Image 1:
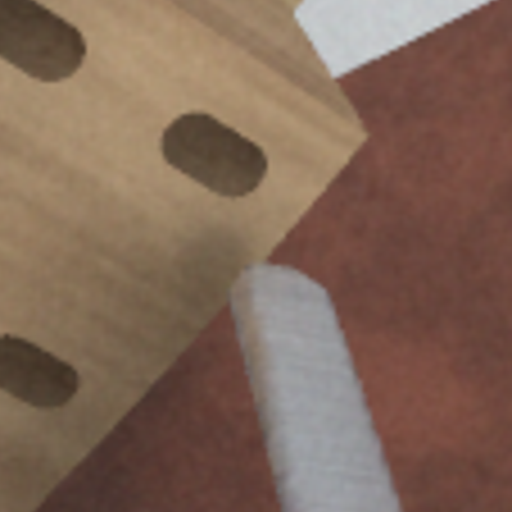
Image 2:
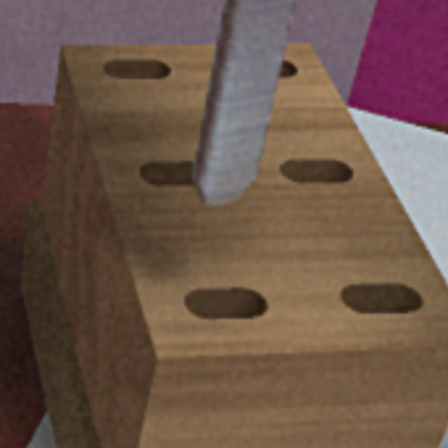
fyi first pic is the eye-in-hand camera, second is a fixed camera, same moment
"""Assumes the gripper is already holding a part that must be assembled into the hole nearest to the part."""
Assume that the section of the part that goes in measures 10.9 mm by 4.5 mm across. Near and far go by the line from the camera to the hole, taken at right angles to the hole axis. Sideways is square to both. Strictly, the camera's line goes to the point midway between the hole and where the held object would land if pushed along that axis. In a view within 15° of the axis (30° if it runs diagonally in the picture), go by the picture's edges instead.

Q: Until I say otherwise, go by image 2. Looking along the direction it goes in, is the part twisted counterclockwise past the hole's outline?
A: Yes.
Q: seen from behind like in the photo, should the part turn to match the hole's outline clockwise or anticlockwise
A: clockwise
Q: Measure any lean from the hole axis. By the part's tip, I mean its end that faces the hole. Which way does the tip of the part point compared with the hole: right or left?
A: Right
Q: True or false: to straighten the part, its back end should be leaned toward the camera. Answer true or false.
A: true
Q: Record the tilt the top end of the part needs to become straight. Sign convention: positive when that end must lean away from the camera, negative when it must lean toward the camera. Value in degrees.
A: -3.3°
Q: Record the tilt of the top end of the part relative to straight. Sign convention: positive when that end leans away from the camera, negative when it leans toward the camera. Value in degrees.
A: 3.3°
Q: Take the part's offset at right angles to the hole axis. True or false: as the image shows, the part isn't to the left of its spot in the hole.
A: False
